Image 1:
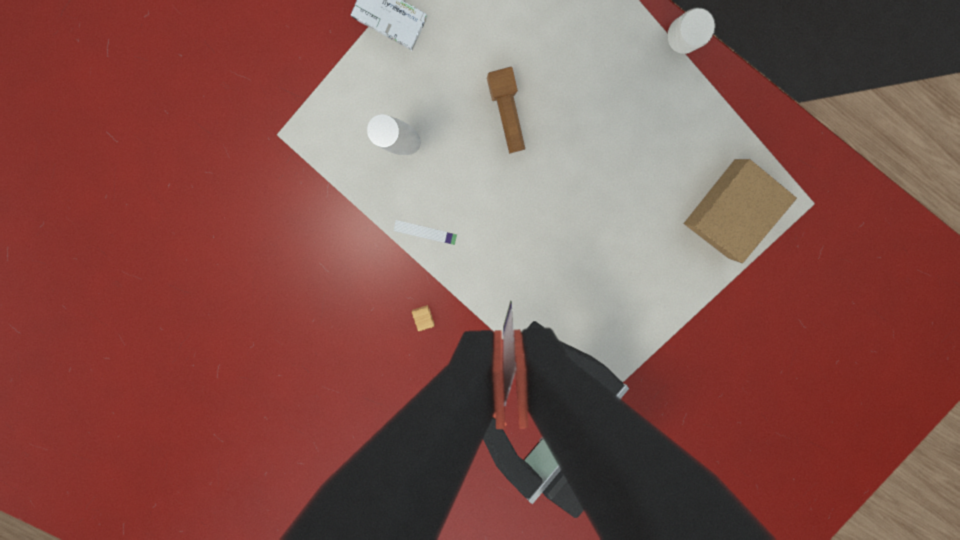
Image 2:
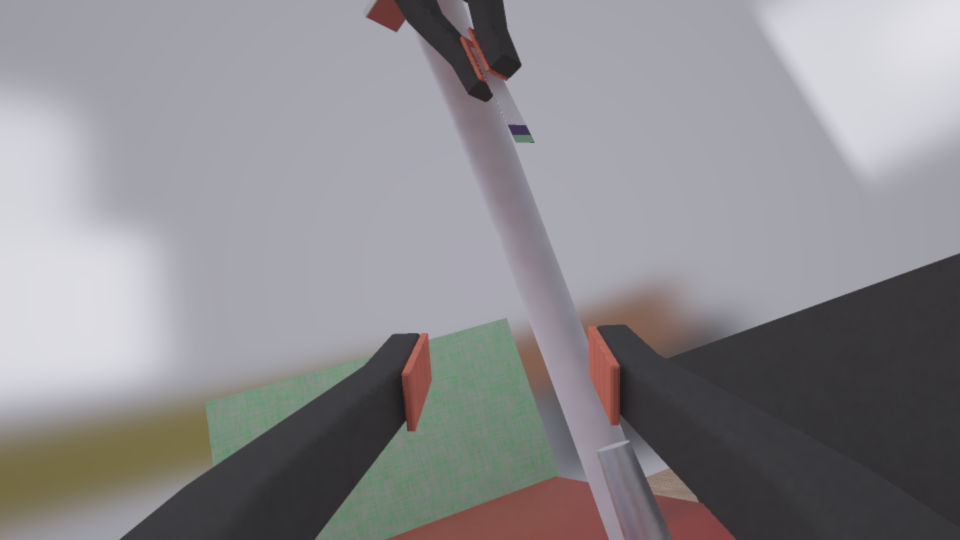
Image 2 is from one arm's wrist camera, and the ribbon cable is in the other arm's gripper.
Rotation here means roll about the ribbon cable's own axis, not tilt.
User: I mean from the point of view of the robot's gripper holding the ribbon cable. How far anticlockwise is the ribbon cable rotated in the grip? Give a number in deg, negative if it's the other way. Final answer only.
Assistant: -18
